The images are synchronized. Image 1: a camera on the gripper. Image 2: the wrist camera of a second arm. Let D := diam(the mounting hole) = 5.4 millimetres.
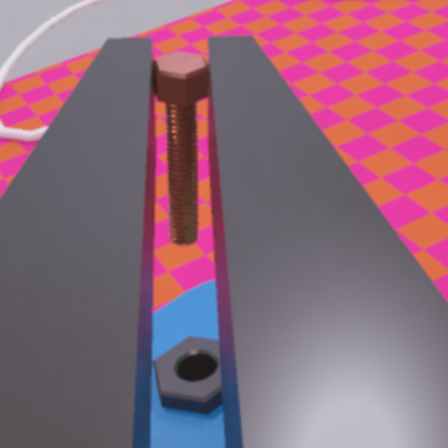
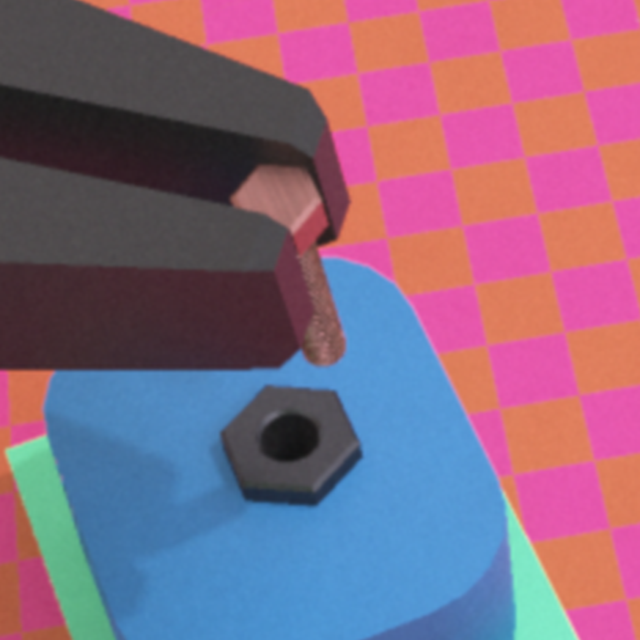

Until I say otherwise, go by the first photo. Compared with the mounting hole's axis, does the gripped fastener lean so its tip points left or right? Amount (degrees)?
9.2° left

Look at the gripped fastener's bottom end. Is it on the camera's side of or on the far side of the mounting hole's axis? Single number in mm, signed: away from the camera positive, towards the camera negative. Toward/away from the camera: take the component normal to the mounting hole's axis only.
5.5

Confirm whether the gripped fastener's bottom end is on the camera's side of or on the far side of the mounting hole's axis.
Far side
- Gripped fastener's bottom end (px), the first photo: x=183, y=238
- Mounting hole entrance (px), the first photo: x=196, y=365
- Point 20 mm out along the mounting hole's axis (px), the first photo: x=168, y=245
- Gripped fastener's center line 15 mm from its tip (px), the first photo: x=182, y=138
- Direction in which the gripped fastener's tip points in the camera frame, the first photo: [0.02, 0.87, 0.50]
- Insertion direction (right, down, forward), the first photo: [0.18, 0.85, 0.49]
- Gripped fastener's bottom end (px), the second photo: x=324, y=348
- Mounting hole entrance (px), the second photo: x=289, y=435
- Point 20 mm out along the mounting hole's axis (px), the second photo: x=262, y=300
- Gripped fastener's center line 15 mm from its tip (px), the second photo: x=296, y=261
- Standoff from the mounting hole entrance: 16.7 mm
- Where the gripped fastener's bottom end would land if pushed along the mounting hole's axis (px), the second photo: x=343, y=459
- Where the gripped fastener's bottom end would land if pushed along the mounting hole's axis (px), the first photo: x=205, y=335
